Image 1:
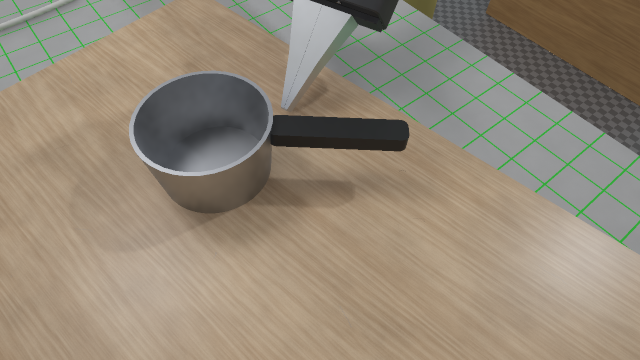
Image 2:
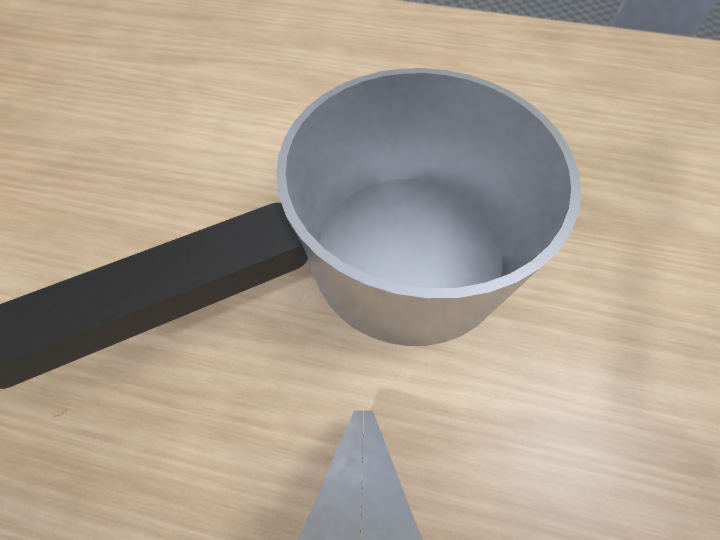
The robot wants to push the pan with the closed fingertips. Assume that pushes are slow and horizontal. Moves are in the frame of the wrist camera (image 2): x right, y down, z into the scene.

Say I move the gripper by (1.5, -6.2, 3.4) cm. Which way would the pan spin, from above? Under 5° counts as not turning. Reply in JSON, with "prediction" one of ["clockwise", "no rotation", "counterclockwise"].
{"prediction": "no rotation"}

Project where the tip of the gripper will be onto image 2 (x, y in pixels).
(394, 266)

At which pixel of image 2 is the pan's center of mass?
(400, 228)

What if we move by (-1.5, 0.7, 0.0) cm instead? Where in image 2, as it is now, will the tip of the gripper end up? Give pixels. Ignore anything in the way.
(325, 439)

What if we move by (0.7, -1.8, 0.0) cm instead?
(380, 376)
